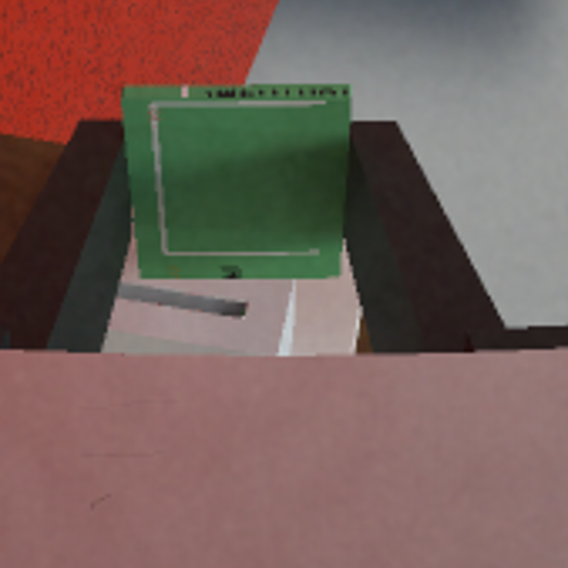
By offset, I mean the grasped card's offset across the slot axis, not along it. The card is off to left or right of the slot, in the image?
Right
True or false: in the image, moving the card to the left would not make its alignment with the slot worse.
True
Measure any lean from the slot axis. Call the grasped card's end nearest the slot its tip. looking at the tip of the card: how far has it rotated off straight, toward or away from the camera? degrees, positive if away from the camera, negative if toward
+3°
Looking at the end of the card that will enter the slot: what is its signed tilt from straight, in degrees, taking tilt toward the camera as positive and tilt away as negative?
-3°
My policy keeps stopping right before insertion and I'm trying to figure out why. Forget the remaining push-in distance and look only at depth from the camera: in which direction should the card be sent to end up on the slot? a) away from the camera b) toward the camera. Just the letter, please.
a
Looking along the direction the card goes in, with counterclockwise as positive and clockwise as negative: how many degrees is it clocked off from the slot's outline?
11°
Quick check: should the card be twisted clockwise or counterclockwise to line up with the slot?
clockwise
